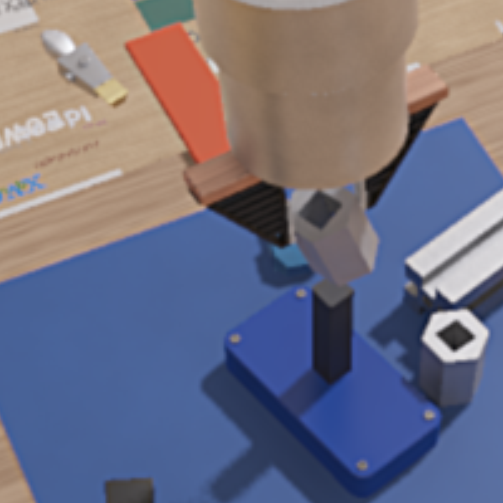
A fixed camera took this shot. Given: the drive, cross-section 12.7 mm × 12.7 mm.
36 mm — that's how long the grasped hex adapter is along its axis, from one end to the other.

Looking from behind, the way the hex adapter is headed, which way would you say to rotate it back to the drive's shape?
Clockwise.

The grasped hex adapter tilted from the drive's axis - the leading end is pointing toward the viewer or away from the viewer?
Away

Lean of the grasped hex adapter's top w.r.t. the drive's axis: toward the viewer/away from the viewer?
Toward

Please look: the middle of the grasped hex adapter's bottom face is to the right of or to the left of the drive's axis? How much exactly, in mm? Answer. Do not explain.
Right, 4.8 mm

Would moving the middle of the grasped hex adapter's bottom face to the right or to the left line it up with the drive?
Left

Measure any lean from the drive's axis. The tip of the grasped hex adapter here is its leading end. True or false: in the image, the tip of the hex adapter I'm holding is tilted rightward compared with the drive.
True

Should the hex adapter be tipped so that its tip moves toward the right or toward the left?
Its tip should move toward the left.
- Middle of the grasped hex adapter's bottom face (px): [345, 255]
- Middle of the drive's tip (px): [332, 289]
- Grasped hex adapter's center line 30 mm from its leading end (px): [324, 216]
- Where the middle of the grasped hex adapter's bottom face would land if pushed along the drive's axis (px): [344, 293]
